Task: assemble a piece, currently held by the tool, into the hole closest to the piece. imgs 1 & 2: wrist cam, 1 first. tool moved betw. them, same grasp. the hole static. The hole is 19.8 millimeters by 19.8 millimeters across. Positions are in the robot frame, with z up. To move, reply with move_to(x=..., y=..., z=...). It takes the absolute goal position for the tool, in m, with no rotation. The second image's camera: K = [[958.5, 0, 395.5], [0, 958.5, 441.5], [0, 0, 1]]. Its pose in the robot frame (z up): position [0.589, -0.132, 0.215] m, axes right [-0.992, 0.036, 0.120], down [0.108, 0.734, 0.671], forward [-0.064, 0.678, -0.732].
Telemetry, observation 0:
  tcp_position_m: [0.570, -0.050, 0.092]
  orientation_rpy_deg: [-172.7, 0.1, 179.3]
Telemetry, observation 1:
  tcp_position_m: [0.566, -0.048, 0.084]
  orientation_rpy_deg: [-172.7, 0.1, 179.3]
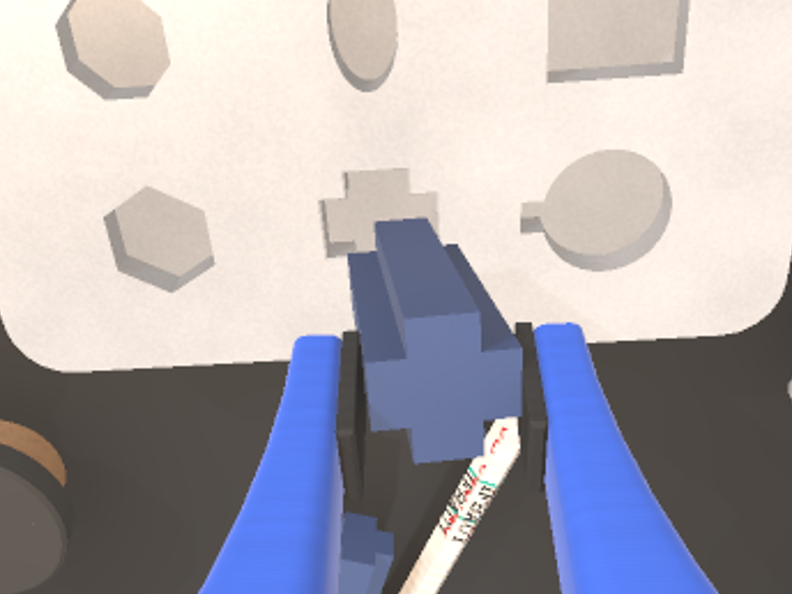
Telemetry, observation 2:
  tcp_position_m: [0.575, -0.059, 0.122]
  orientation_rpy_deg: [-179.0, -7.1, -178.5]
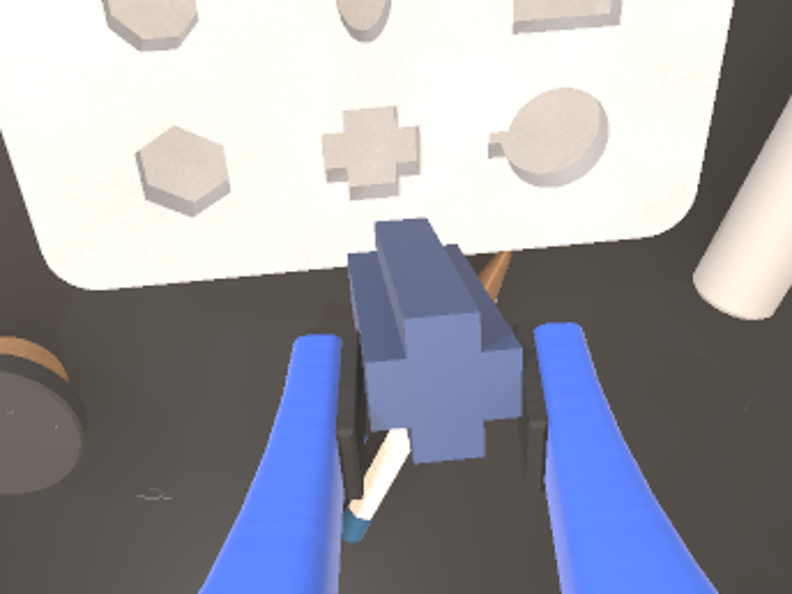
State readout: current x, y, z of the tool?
[0.575, -0.059, 0.122]
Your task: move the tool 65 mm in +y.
move_to(x=0.575, y=0.006, z=0.122)
